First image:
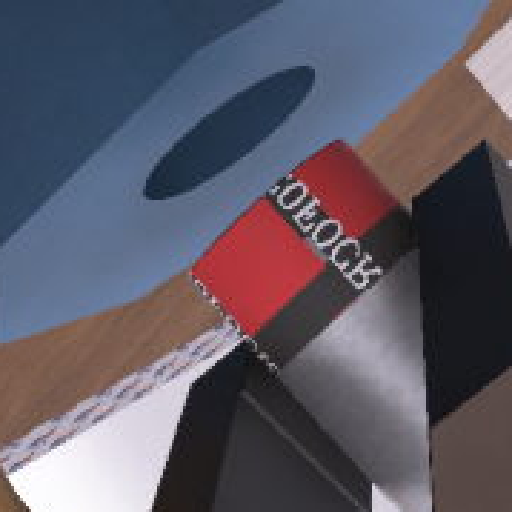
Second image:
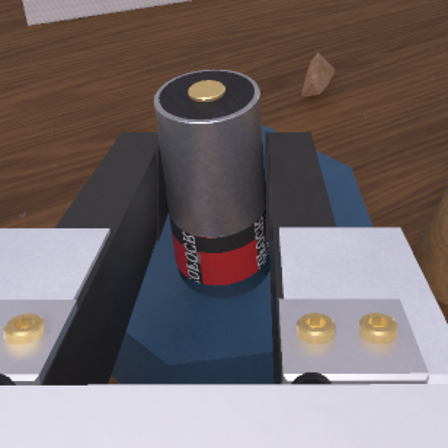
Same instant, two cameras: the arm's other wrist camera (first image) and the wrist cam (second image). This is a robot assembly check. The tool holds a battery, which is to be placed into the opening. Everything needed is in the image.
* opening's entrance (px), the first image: (231, 134)
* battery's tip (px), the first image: (265, 206)
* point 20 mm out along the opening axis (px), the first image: (321, 252)
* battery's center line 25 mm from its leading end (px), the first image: (399, 354)
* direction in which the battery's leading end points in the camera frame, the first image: [-0.67, -0.74, 0.06]
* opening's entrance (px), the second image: (224, 257)
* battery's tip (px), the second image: (222, 250)
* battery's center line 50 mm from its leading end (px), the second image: (206, 93)
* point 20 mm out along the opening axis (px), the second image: (222, 209)
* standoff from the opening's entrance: 12.1 mm
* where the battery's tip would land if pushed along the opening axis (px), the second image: (223, 279)
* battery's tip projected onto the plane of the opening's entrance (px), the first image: (208, 132)
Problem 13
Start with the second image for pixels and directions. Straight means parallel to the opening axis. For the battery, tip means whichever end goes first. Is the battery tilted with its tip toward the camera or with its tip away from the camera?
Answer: It's tilted 7° with its tip toward the camera.
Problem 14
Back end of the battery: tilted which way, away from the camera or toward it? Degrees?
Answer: Away from the camera, 7°
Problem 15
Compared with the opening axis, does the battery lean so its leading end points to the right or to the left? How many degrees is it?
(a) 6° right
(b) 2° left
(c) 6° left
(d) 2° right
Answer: d
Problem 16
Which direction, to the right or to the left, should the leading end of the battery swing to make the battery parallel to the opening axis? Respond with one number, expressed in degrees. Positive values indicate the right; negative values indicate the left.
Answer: -2
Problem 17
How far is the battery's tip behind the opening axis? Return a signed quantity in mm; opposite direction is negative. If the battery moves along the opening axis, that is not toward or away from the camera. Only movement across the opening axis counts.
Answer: -7.6
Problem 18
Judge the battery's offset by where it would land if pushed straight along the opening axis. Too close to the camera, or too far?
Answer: Too close.
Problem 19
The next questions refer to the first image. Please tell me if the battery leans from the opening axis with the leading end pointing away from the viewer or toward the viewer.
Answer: toward
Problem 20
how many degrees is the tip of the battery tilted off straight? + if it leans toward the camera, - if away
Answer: +6°
